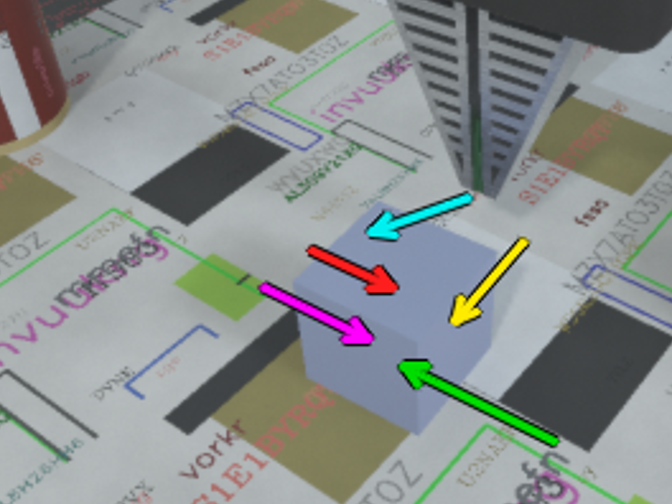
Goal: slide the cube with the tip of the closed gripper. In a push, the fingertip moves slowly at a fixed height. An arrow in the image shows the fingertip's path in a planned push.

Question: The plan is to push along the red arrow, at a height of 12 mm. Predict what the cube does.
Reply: It slides, and turns clockwise by about 25° (seen from above).
